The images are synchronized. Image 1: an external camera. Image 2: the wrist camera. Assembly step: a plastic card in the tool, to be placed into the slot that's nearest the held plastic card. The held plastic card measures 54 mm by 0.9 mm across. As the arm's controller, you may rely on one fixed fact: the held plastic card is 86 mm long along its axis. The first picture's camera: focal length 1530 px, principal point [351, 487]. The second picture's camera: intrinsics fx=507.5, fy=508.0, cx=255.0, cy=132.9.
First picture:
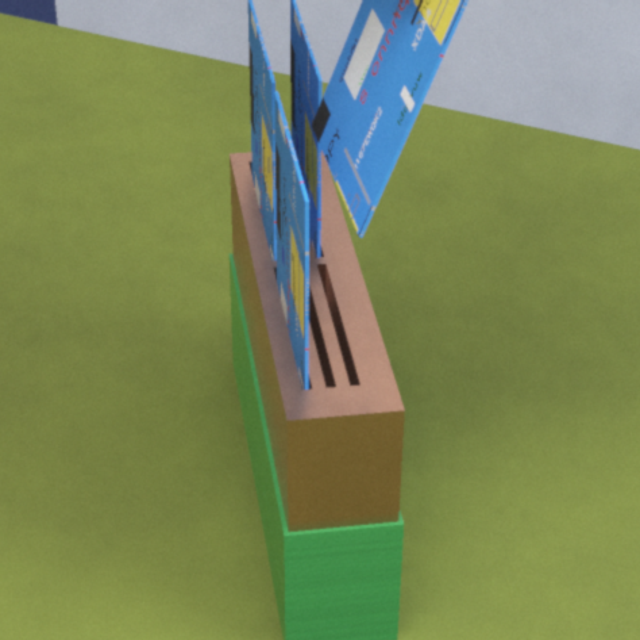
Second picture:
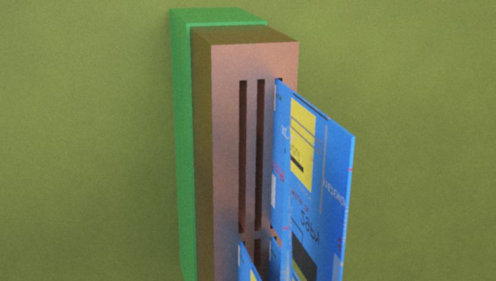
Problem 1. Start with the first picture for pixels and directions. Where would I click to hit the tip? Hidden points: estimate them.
[335, 179]

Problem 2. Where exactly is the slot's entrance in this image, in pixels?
[337, 321]

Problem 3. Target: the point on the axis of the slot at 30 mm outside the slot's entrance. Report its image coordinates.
[339, 219]

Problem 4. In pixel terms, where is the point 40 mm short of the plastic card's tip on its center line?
[400, 26]

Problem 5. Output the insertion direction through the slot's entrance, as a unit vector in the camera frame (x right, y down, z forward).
[-0.02, 0.76, 0.65]

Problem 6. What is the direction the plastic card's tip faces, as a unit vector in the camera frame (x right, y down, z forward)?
[-0.37, 0.75, 0.54]

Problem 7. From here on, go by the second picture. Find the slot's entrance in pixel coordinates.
[242, 161]

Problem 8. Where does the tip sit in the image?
[289, 222]

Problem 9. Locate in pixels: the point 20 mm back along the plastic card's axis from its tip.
[289, 269]

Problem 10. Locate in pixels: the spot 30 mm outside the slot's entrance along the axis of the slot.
[271, 203]

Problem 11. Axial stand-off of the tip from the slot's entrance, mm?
41.4 mm

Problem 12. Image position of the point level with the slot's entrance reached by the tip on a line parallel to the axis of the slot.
[245, 160]

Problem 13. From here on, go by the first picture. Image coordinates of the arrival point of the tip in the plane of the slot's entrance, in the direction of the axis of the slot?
[333, 322]

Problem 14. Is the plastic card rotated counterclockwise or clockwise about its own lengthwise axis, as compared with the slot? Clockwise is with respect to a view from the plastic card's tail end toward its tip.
counterclockwise

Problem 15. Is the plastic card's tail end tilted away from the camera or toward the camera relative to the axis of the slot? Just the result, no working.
away

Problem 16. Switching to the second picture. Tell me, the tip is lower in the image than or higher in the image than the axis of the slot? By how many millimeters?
higher, 0.2 mm

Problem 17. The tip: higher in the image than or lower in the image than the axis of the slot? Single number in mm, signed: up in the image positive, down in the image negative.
0.2

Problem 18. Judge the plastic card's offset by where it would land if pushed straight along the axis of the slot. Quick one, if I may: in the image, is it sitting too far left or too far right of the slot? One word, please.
right

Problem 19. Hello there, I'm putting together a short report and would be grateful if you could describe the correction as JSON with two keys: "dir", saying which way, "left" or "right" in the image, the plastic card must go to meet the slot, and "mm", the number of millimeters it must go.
{"dir": "left", "mm": 1.2}
